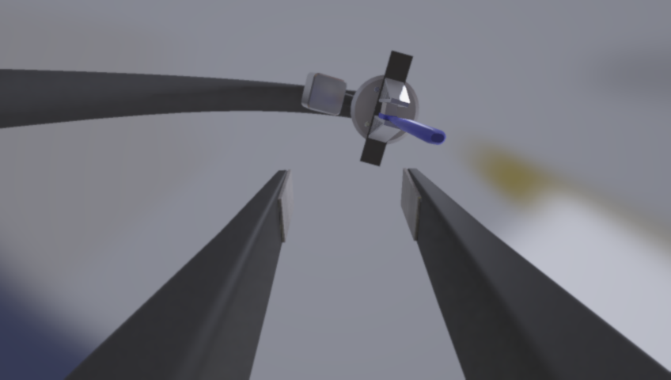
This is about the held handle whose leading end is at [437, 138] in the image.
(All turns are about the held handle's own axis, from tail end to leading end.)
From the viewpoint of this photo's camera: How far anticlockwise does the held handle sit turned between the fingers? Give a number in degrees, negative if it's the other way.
6

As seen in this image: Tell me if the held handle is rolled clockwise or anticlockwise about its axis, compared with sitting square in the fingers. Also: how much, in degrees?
anticlockwise, 6°

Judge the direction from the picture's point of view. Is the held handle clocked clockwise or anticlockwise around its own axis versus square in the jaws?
anticlockwise

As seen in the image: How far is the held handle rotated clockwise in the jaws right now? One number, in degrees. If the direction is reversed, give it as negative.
-6
